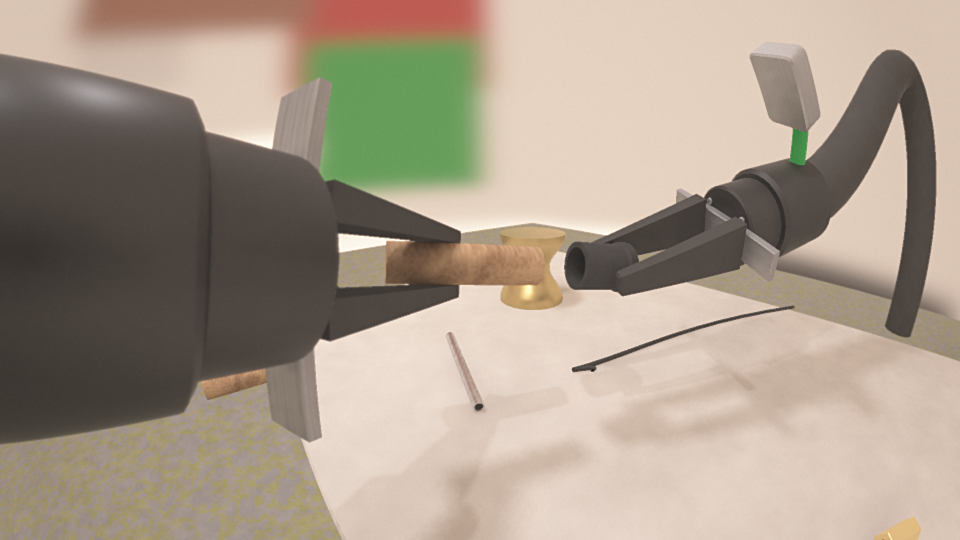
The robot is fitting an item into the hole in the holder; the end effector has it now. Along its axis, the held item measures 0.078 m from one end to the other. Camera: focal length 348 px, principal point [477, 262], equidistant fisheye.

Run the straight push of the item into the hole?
Not yet. Swing the item's back end 2° away from the viewer, pivoting on its tip. Shift the item 0.11 cm toward the top of the picture and 0.25 cm away from the viewer. Then guide it straight in.
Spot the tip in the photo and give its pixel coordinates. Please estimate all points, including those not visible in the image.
[535, 266]
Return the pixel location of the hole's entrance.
[575, 265]
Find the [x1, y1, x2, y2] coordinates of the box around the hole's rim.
[566, 247, 585, 284]
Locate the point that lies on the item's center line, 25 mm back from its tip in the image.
[491, 265]
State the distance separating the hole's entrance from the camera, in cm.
20.1 cm
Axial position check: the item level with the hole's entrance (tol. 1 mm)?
no
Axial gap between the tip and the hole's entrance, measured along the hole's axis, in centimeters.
2.61 cm
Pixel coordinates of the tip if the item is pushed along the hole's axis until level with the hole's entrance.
[577, 267]
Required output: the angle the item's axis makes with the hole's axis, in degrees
2
